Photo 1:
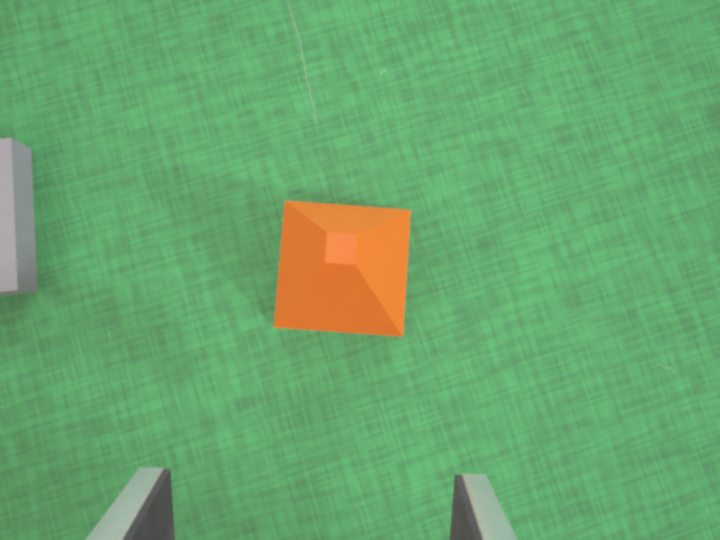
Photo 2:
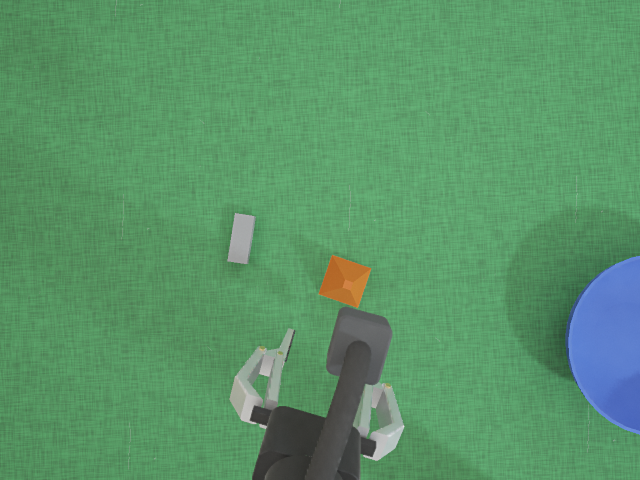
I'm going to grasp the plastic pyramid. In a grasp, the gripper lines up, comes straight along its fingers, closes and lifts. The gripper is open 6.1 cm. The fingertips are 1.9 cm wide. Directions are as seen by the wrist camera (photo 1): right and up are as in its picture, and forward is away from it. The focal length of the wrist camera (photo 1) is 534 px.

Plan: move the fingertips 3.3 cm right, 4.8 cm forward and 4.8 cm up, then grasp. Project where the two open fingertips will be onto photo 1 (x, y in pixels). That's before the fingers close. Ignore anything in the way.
(335, 281) and (532, 286)

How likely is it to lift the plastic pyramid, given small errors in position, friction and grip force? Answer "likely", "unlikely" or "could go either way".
unlikely

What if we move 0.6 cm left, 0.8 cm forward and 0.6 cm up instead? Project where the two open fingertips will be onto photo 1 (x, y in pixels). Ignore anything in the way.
(160, 465) and (419, 470)

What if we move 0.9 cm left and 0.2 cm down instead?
(130, 516) and (409, 521)

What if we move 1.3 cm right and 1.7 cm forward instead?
(250, 474) and (493, 479)
